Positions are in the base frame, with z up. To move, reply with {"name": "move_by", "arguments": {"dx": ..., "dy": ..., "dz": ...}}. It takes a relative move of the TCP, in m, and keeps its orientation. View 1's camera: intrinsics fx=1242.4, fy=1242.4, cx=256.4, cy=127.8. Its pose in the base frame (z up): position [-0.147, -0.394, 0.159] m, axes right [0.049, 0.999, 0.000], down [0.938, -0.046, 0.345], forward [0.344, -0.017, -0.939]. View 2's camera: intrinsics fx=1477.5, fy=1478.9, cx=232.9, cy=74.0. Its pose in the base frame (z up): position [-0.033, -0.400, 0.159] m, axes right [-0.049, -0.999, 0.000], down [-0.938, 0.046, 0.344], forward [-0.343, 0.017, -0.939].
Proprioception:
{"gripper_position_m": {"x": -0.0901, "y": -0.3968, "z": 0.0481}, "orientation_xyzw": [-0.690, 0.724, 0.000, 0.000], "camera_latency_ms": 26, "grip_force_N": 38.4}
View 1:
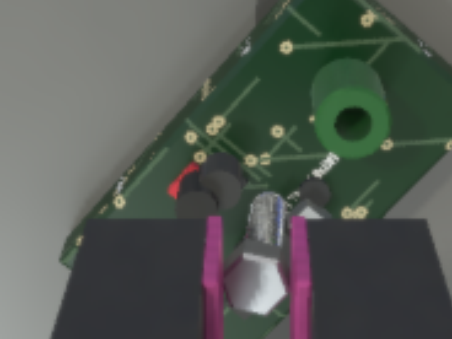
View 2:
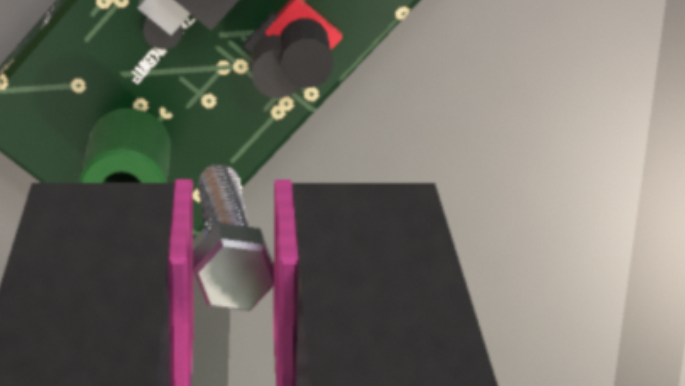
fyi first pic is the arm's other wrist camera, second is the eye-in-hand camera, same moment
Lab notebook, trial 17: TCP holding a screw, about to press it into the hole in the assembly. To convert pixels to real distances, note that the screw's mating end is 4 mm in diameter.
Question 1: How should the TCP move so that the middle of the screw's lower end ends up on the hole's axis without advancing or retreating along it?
{"name": "move_by", "arguments": {"dx": -0.0054, "dy": 0.0103, "dz": 0.0000}}
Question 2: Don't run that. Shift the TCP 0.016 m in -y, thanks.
{"name": "move_by", "arguments": {"dx": 0.0000, "dy": -0.0160, "dz": 0.0000}}
